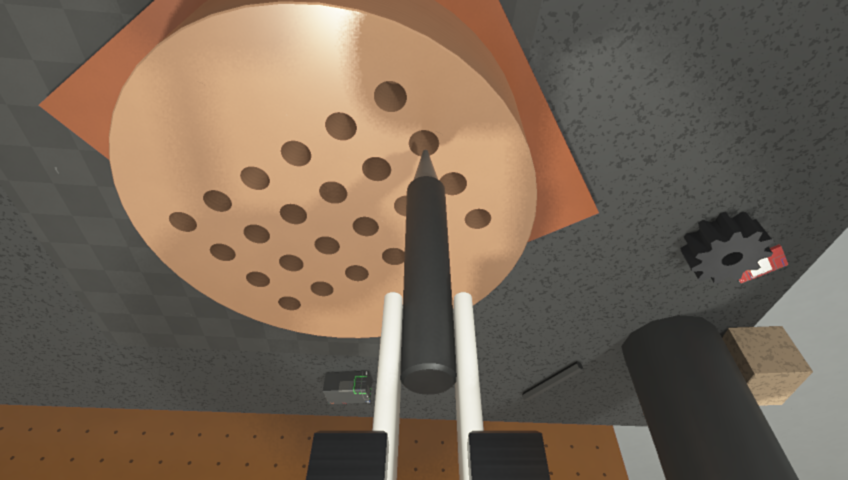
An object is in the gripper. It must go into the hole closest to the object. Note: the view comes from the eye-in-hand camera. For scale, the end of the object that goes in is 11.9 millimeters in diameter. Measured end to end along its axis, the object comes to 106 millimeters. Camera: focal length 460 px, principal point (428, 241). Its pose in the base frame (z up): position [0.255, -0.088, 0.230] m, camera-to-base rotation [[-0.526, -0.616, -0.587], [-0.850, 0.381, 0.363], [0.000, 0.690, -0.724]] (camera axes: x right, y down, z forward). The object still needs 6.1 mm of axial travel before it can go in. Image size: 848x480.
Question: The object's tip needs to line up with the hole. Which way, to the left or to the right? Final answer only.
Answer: left
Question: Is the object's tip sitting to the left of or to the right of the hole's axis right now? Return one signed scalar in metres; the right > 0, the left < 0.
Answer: 0.0007
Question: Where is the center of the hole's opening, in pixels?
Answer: (423, 143)
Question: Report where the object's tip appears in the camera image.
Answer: (425, 152)
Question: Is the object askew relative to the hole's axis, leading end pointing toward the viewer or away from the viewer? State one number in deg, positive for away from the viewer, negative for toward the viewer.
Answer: 0
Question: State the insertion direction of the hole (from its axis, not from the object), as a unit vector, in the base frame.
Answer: [0.00, 0.00, -1.00]
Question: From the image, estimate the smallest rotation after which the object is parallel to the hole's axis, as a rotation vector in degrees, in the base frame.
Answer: [-1, 0, 0]
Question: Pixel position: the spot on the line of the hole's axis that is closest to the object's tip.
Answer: (423, 151)
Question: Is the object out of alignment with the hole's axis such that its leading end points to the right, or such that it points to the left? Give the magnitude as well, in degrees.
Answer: left, 1 degree
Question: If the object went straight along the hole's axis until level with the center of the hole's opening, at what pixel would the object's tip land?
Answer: (425, 144)
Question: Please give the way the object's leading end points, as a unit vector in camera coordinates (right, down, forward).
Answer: [-0.01, -0.69, 0.72]
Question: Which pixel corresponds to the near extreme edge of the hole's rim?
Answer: (424, 130)
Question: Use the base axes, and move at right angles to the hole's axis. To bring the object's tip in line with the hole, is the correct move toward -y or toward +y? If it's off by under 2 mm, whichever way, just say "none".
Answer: none
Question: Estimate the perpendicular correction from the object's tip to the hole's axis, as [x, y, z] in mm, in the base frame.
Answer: [0.6, 0.4, 0.0]
